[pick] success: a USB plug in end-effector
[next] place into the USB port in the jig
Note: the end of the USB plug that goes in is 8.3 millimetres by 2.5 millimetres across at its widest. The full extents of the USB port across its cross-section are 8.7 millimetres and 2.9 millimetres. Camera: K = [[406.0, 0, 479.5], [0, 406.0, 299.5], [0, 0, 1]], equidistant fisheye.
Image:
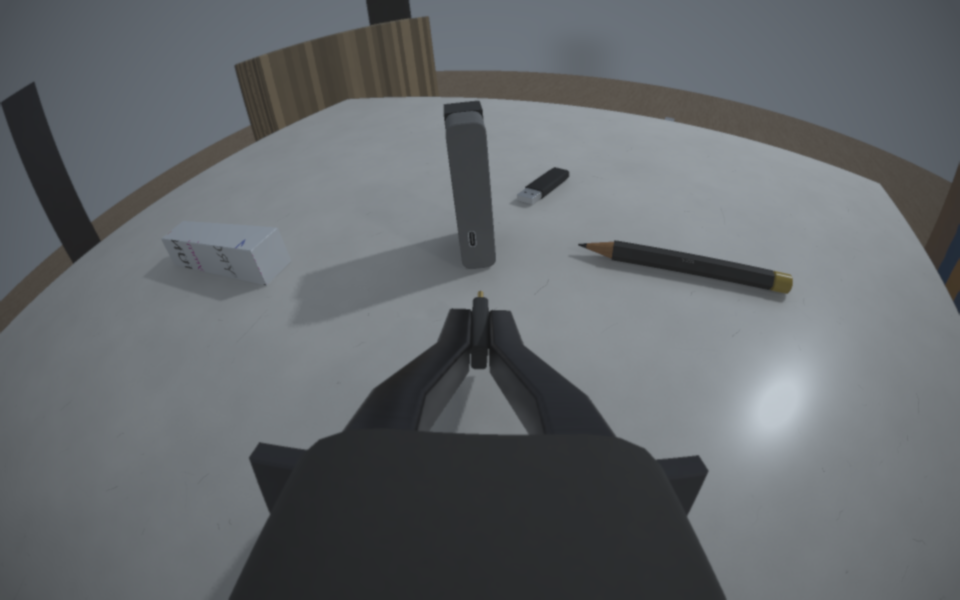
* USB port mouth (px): (472, 239)
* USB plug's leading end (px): (480, 298)
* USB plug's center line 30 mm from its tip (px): (479, 349)
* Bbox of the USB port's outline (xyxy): [468, 231, 475, 246]
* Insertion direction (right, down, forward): [-0.07, -0.65, 0.75]
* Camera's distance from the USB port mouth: 20.0 cm
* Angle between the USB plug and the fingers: 17°
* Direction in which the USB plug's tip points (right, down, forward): [0.01, -0.60, 0.80]
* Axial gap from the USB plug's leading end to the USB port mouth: 43 mm
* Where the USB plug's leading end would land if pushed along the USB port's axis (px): (473, 242)
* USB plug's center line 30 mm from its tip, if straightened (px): (486, 353)

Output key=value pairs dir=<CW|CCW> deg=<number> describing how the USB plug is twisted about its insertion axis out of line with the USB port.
dir=CW deg=7

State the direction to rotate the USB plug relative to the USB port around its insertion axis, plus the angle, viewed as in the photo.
counterclockwise, 7°

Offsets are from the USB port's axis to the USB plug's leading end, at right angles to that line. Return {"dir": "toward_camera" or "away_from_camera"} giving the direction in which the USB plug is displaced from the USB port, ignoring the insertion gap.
{"dir": "away_from_camera"}

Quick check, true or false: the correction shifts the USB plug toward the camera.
True

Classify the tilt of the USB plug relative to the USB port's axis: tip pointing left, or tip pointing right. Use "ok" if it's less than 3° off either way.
Right

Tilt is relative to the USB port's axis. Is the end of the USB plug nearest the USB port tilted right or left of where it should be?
right

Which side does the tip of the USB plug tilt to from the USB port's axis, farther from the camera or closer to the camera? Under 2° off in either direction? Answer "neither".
Farther

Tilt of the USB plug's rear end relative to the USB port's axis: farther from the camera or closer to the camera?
Closer
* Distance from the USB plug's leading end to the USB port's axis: 2 mm
